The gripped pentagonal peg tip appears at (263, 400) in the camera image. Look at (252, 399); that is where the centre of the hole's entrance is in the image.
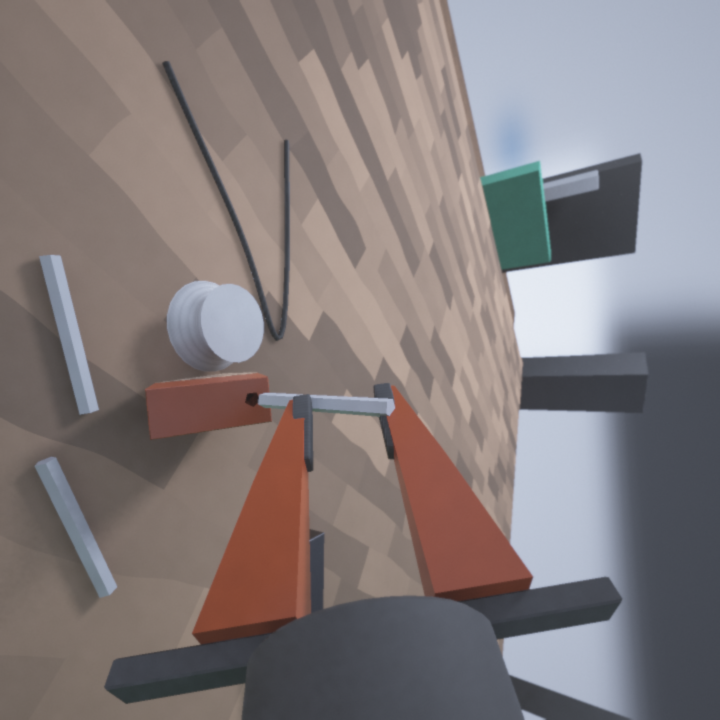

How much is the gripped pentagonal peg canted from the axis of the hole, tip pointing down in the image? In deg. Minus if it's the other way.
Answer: 1
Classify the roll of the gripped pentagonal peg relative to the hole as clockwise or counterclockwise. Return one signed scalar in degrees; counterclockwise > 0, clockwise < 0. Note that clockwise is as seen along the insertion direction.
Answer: 3
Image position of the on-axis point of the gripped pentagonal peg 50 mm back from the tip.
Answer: (342, 405)
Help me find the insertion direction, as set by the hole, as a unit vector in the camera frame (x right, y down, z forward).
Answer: [-0.39, -0.02, 0.92]
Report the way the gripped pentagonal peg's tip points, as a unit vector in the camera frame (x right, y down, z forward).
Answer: [-0.84, 0.01, 0.55]
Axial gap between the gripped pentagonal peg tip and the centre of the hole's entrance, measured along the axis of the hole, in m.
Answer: Can't tell exactly from nearly end-on: roughly 0.0000 to 0.0180 m. A side view would settle it.
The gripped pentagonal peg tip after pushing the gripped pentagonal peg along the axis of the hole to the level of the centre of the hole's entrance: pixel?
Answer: (261, 398)
